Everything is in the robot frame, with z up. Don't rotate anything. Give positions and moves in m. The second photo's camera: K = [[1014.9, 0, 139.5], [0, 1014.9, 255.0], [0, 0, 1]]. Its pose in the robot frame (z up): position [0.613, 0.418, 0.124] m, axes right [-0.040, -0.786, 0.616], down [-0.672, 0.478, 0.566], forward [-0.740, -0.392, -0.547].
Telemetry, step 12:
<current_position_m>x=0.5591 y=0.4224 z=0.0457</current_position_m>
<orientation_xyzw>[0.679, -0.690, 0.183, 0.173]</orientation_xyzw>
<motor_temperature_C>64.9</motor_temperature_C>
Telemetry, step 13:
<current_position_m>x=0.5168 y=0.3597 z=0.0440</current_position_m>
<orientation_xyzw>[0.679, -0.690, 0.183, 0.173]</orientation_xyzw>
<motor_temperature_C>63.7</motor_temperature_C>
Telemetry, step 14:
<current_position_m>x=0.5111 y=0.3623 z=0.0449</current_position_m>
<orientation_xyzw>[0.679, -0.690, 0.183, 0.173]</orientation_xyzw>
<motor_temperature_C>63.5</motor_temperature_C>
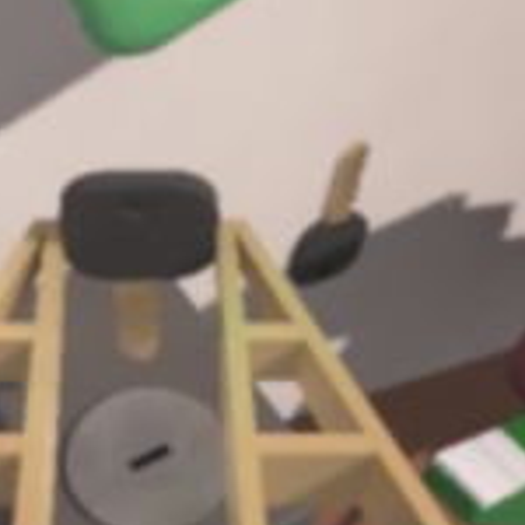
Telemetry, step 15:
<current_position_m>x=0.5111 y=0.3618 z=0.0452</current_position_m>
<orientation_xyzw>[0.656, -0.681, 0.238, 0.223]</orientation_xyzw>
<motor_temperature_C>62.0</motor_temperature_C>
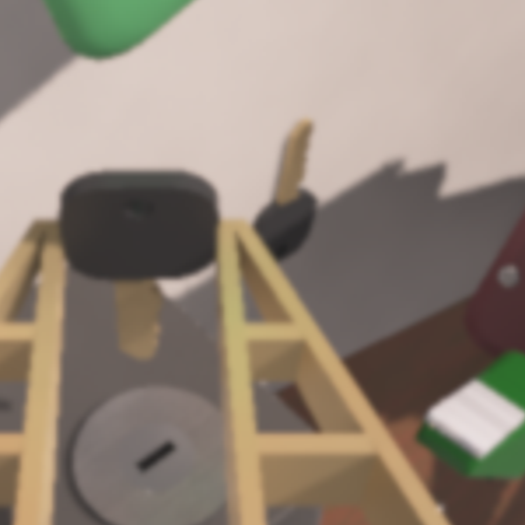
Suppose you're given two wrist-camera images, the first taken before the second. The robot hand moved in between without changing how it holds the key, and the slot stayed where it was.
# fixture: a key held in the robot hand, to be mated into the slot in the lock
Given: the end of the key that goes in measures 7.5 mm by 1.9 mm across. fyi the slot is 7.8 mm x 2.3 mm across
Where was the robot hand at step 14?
x=0.5111 y=0.3623 z=0.0449
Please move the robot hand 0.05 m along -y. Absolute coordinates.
x=0.5111 y=0.3118 z=0.0452
